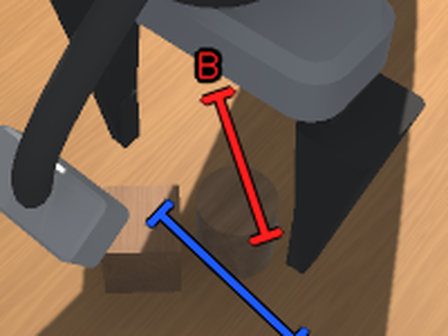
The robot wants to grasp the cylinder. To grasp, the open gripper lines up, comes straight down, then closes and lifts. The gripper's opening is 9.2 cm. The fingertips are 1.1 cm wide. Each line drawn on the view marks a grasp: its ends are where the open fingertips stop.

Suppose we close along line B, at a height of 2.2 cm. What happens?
A finger hits the cylinder on the way in.
